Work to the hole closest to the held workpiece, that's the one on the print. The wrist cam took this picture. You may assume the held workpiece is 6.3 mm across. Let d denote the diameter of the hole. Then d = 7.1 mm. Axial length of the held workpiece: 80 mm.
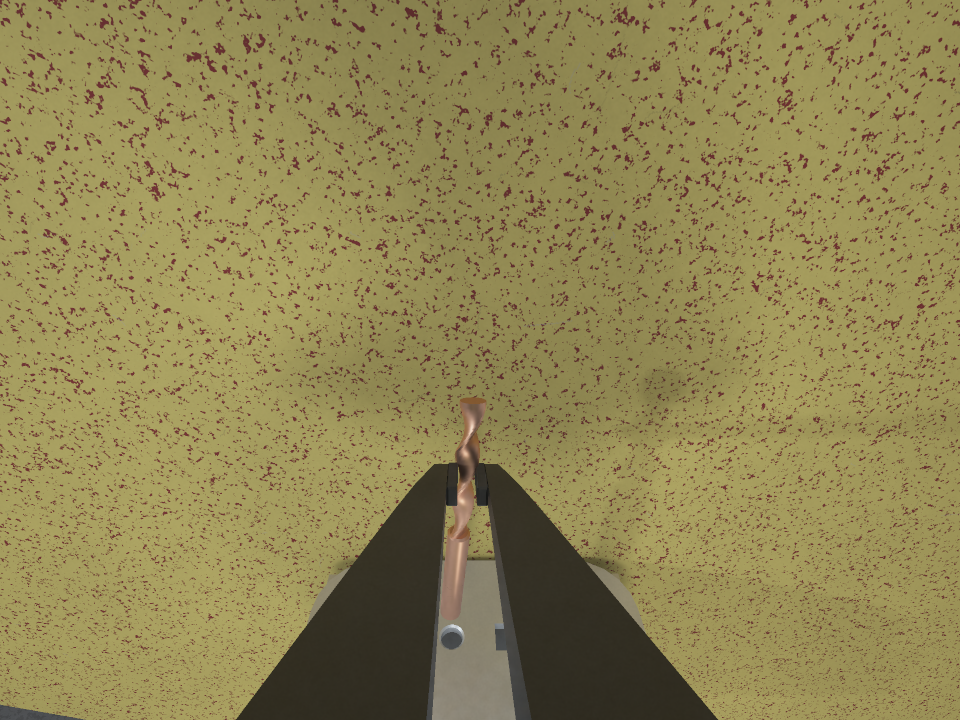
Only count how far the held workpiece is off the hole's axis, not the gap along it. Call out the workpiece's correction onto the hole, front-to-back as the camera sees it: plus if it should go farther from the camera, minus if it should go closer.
+1 mm

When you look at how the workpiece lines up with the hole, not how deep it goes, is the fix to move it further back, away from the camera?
Yes

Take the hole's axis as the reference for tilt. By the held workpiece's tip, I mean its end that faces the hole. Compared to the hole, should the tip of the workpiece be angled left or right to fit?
Right.

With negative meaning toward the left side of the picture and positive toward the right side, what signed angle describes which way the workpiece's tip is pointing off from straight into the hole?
-4°

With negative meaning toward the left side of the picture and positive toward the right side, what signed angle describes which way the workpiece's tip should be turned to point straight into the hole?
+4°
